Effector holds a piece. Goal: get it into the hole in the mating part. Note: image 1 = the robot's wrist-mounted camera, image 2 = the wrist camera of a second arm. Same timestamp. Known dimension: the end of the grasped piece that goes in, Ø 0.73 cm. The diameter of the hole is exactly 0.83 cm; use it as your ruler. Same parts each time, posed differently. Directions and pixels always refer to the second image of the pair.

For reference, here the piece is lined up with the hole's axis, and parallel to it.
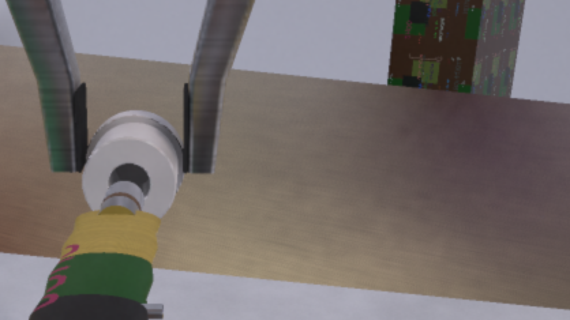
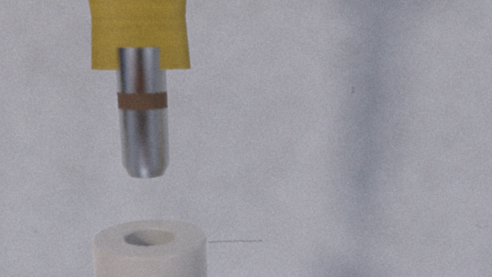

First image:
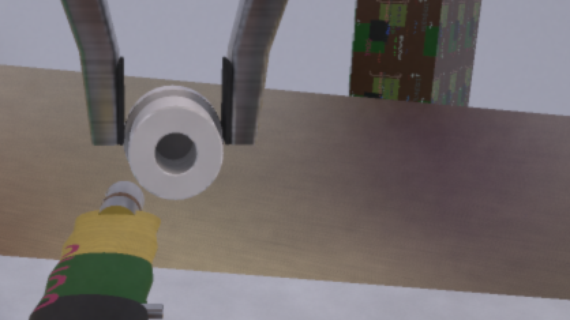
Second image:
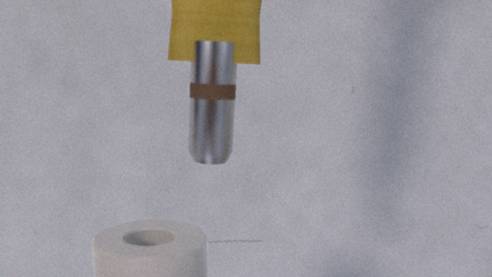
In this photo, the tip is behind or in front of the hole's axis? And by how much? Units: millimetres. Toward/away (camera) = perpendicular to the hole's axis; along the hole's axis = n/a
Behind, 5.3 mm
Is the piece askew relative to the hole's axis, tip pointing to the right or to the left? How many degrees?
Left, 3.0°
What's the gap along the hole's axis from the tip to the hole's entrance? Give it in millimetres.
11.1 mm

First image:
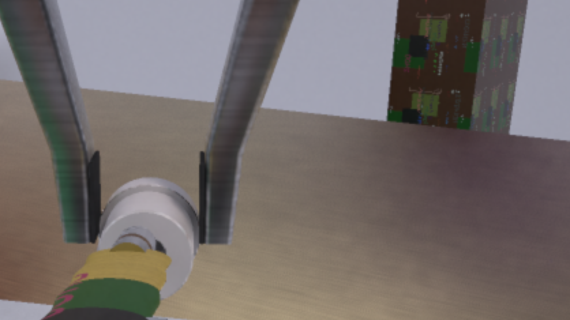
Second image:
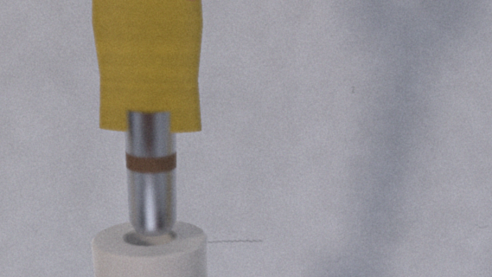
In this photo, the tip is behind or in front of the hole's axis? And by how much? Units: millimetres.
In front, 3.8 mm
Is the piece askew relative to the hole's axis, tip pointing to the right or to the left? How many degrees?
Left, 1.1°
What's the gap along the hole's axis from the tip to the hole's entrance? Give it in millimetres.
2.6 mm

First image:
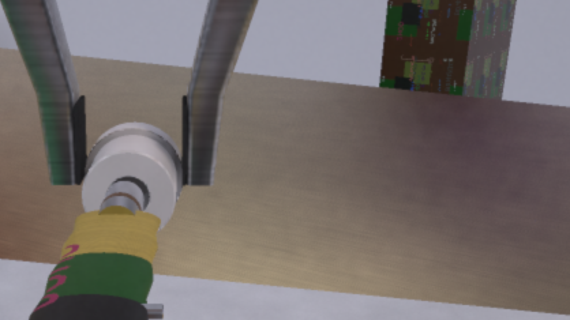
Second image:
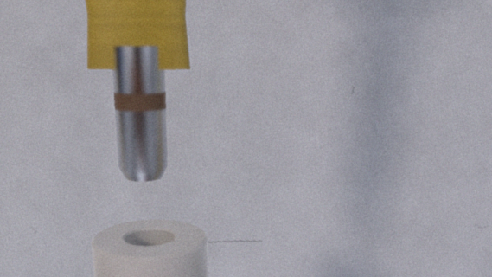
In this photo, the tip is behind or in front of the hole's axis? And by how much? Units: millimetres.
In front, 2.6 mm
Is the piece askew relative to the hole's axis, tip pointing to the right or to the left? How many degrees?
Left, 0.5°
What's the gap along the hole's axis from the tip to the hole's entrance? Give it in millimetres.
10.5 mm

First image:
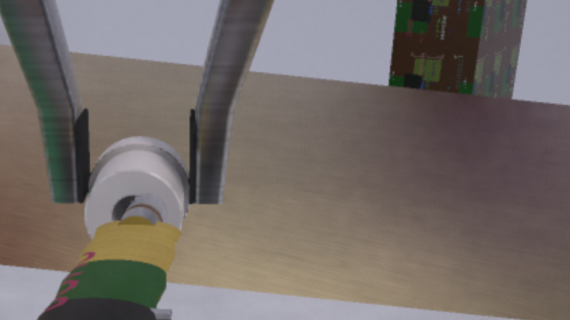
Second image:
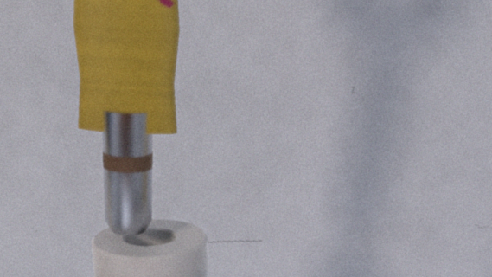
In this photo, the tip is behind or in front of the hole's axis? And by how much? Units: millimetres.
In front, 1.4 mm
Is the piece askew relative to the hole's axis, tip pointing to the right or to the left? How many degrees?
Left, 3.0°
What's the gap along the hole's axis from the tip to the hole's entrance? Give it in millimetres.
2.0 mm

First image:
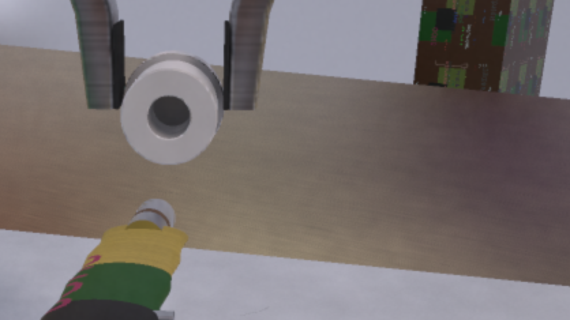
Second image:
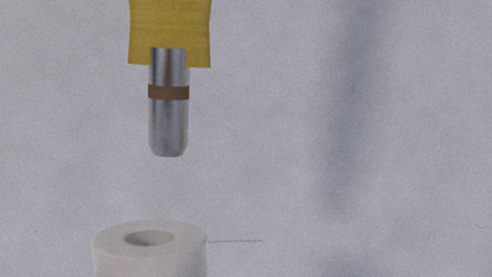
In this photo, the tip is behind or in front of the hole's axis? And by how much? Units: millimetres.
Behind, 16.5 mm
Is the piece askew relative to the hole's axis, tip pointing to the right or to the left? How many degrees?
Left, 2.9°
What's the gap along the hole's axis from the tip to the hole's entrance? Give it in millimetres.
10.3 mm
